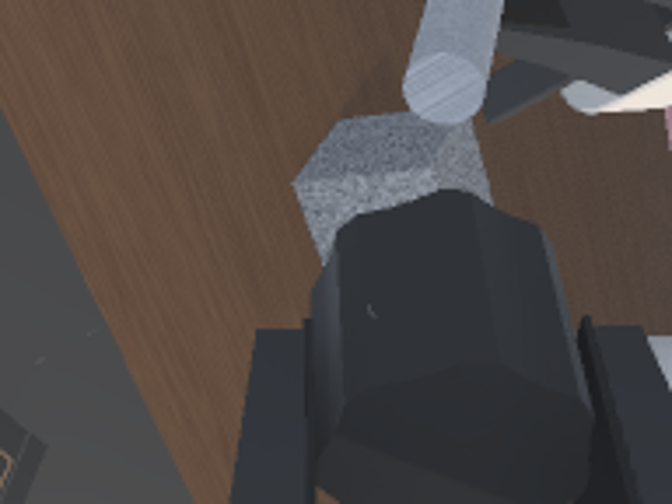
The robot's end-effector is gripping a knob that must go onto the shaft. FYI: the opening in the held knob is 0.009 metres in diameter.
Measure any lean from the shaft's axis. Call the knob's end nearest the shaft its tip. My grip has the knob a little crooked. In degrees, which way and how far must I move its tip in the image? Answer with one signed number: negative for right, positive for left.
-13.0°
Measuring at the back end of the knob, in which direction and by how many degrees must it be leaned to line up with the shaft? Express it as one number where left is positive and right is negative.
+13.0°
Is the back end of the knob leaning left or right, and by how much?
Right, 13.0°
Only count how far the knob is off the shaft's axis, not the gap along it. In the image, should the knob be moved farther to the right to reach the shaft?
No
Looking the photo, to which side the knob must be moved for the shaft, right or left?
Left
